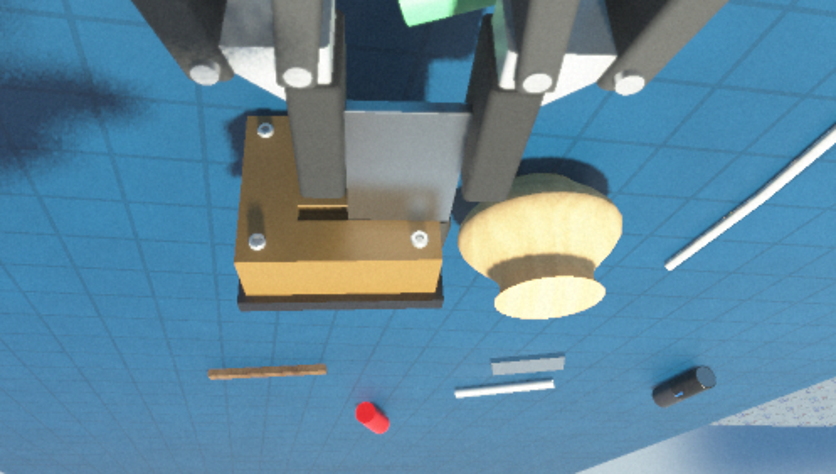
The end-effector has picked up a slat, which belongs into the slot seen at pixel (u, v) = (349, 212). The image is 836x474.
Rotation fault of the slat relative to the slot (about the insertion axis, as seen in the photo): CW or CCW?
CW
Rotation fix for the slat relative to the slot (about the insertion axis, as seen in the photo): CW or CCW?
CCW
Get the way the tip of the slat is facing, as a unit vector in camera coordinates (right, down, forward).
[-0.02, 0.50, 0.87]
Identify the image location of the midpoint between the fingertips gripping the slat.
(403, 162)
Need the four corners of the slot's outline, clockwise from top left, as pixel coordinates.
(298, 206), (400, 205), (401, 218), (297, 220)
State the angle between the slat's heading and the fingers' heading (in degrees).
0°
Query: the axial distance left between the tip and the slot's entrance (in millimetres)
1 mm
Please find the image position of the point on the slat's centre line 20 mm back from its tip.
(402, 171)
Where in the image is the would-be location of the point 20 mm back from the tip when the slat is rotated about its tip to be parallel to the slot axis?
(402, 171)
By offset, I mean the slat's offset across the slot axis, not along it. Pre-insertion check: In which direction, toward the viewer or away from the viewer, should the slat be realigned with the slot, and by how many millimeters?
Away from the viewer, 1 mm
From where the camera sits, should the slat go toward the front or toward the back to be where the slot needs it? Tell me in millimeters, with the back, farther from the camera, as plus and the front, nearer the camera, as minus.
+1 mm
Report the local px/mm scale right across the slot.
3.9
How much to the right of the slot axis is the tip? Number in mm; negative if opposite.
+12
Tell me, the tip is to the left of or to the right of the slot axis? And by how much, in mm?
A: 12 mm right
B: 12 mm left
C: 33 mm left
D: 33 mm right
A
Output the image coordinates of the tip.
(398, 215)
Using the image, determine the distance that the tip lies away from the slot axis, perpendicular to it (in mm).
12 mm
